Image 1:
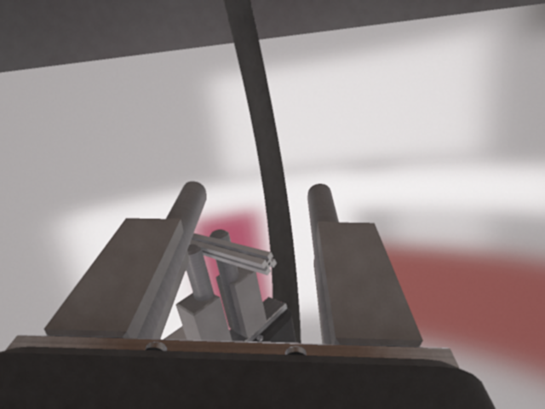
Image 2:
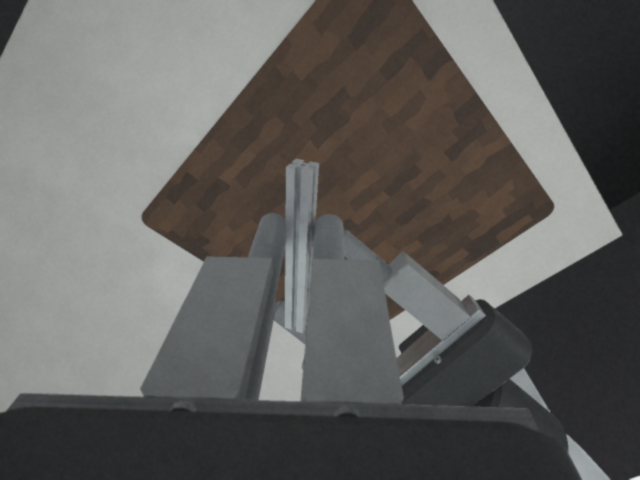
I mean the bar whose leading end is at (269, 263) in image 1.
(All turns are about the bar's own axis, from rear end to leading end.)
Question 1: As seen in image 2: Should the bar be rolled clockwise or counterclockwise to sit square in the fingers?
counterclockwise
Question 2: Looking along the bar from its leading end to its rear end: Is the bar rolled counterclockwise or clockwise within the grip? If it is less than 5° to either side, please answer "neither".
counterclockwise
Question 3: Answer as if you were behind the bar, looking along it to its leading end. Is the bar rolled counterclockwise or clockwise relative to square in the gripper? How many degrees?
clockwise, 18°
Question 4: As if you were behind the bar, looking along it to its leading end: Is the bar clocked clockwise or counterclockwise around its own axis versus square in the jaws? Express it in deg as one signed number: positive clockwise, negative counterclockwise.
18
